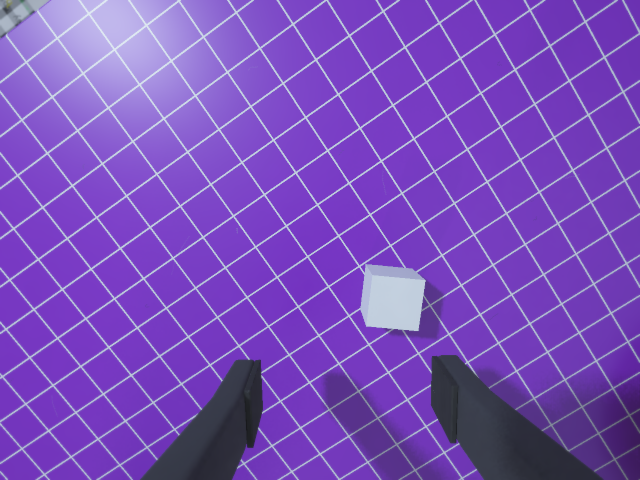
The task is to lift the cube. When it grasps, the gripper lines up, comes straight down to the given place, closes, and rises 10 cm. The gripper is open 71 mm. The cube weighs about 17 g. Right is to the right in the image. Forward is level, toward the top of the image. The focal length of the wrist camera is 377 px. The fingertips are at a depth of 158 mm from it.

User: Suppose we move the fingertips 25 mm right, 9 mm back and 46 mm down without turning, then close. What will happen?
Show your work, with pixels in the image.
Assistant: Open fingertips: (321, 355) and (451, 352)
Their height above the table: 14 mm
Way in: clear.
Between the pads: nothing. They close 7 mm to the side of it.
Answer: The fingers miss it, and close on air.
